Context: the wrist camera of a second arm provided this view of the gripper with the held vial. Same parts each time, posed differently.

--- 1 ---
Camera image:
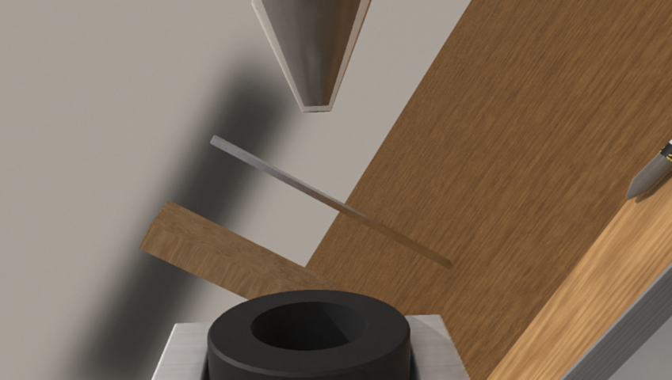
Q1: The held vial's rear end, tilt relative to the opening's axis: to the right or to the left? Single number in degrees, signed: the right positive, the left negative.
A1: -1
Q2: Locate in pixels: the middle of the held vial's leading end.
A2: (316, 111)
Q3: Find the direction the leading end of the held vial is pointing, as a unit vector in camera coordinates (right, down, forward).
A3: [0.04, 0.98, 0.19]
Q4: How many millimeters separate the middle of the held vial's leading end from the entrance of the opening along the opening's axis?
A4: 29.5 mm

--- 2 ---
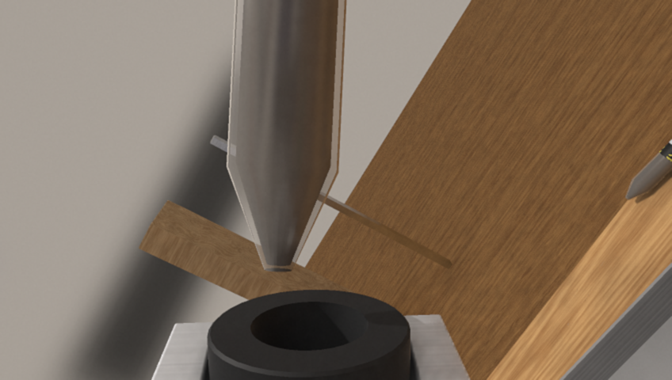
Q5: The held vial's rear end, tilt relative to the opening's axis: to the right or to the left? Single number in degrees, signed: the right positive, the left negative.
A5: 4
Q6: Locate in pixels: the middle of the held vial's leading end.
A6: (278, 269)
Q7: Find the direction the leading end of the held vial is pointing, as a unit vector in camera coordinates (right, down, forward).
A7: [-0.05, 1.00, -0.02]
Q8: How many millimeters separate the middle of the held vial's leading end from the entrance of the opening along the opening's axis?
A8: 7.2 mm

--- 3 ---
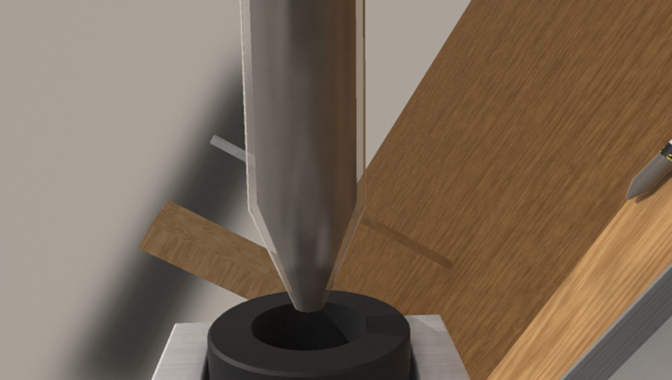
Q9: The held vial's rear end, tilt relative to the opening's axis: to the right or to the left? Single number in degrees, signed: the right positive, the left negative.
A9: 0
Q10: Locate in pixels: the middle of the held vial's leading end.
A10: (309, 306)
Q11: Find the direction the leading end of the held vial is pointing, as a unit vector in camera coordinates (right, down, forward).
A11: [0.01, 0.99, 0.17]
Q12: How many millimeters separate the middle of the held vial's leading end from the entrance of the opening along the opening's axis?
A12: 2.5 mm

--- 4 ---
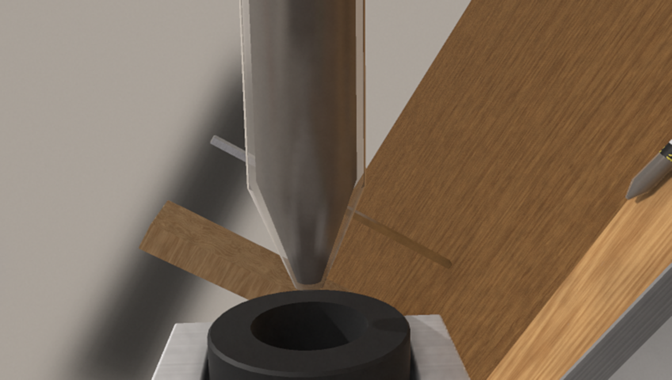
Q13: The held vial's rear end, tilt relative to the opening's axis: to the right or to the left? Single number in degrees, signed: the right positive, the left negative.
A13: 0
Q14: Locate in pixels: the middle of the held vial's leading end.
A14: (309, 285)
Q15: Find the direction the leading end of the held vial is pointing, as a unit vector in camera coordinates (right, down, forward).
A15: [0.01, 0.98, 0.17]
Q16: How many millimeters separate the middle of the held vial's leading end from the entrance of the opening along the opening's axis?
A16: 5.5 mm

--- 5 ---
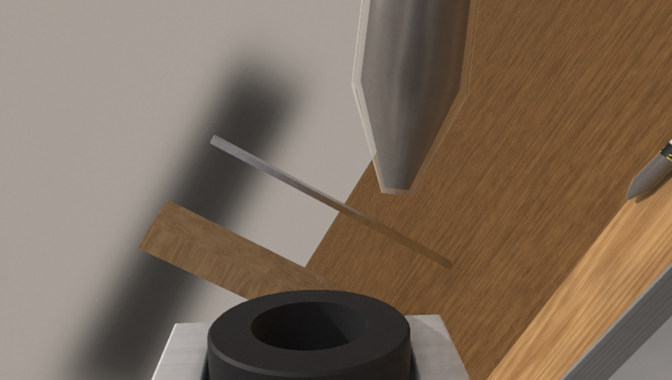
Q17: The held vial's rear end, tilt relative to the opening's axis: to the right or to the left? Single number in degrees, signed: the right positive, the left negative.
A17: 7
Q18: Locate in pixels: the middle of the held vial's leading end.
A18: (396, 194)
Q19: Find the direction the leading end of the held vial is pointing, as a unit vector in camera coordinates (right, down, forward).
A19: [-0.12, 0.99, 0.01]
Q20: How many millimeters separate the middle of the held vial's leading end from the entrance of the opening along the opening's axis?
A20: 18.2 mm

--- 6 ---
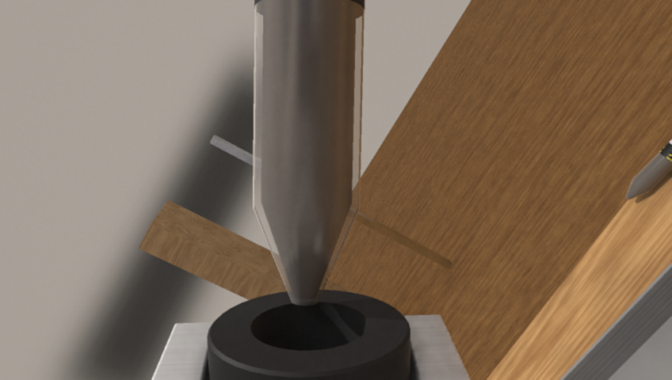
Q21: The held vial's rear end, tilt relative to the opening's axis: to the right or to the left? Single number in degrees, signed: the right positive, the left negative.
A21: 2
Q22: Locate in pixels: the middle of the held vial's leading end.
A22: (304, 301)
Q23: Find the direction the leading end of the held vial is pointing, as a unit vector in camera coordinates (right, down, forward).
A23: [-0.02, 1.00, 0.06]
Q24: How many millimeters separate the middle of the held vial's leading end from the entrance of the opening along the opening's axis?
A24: 1.1 mm

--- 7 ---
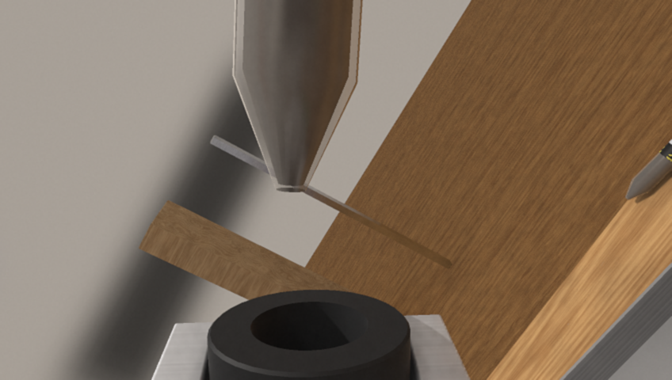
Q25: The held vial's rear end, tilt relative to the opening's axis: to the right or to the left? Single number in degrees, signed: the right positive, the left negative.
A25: 4
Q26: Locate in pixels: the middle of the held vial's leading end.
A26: (290, 189)
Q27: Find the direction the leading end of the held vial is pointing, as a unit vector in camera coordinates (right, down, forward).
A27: [-0.06, 0.99, 0.15]
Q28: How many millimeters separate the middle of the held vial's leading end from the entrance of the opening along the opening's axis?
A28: 19.4 mm

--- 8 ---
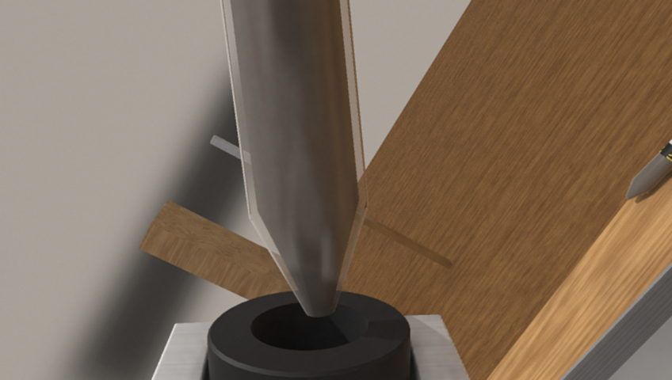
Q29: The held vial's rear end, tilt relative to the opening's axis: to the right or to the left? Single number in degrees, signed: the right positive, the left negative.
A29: -5
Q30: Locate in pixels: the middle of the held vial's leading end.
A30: (320, 311)
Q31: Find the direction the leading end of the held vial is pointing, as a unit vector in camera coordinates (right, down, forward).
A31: [0.10, 0.98, 0.16]
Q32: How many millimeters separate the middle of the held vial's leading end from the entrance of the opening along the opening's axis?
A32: 2.5 mm
